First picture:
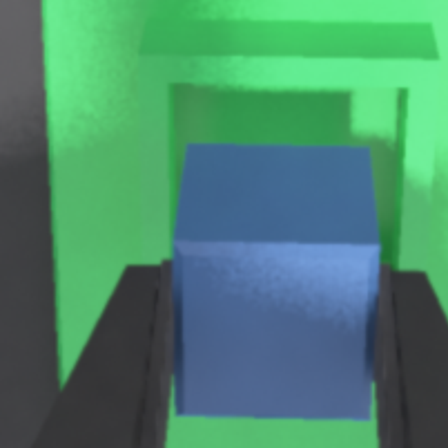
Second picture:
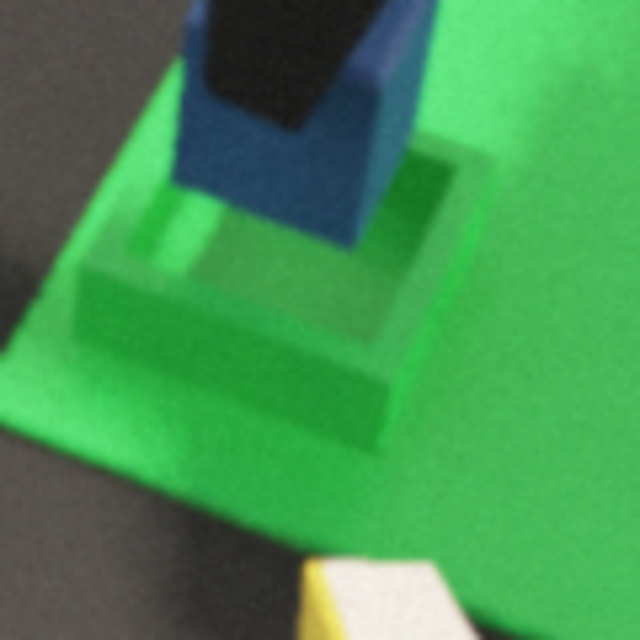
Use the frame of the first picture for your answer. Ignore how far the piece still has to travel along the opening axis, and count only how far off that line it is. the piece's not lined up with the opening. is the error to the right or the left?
to the left
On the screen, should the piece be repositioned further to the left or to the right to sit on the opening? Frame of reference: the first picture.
It should be repositioned further to the right.
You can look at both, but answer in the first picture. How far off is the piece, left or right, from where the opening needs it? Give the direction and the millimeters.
0.9 mm left
